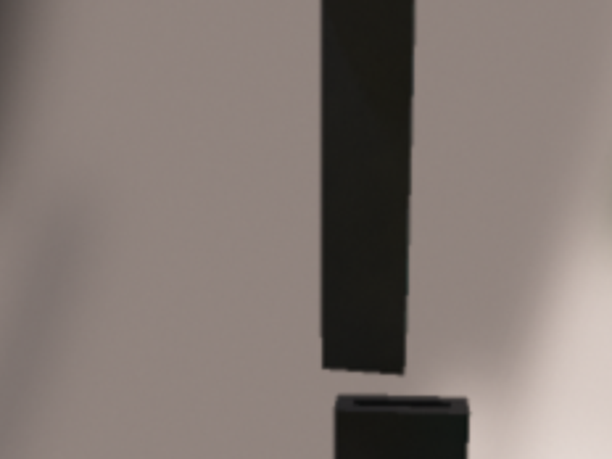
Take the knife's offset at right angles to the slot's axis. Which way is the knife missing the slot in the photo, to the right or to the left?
It's missing it to the left.

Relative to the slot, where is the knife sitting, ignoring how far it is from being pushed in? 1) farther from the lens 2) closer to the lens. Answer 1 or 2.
1

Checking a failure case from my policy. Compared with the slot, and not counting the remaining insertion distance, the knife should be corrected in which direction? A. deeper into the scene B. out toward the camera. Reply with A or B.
B
